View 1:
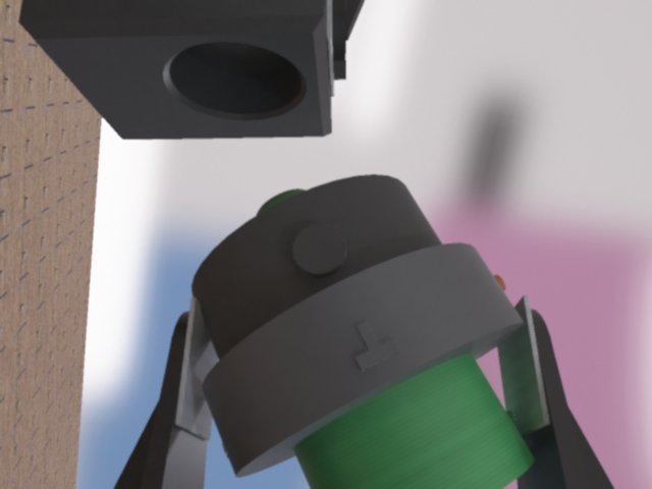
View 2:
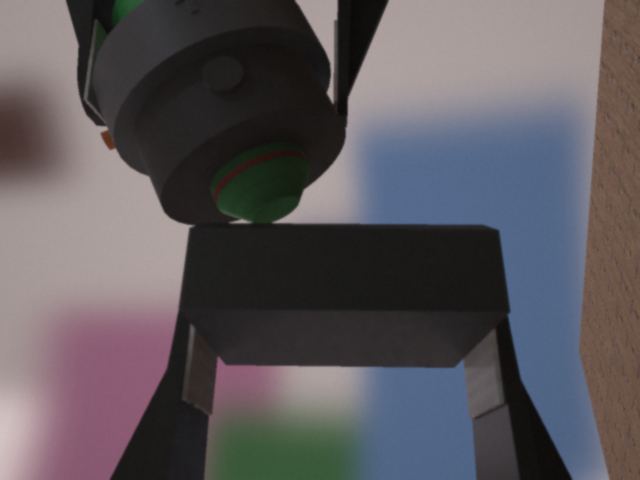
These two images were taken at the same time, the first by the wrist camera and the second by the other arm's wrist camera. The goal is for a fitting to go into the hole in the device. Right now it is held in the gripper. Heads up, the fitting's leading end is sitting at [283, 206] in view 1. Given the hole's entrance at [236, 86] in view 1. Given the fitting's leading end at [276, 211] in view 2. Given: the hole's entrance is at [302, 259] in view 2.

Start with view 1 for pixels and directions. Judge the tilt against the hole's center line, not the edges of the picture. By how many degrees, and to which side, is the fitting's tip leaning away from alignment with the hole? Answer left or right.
25 degrees, left
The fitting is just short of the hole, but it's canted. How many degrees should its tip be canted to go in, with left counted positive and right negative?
-25°
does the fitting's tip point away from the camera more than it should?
yes
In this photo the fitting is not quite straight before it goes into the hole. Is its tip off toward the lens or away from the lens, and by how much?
Away from the lens, 11°
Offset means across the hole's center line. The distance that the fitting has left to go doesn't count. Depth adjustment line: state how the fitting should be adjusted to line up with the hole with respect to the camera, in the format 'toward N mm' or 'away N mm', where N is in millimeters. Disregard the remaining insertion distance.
toward 14.6 mm
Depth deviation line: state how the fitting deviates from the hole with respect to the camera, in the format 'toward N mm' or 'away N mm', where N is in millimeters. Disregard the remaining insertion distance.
away 14.6 mm
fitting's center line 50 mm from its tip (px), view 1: [396, 427]
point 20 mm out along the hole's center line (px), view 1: [231, 181]
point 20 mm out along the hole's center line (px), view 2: [305, 172]
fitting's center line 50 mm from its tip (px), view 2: [200, 54]
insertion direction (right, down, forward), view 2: [-0.01, 0.91, -0.42]
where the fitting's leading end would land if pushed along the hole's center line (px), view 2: [271, 286]
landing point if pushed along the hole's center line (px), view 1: [285, 125]
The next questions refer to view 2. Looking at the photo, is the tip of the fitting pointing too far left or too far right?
It's pointing too far right.
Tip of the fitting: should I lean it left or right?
Left.
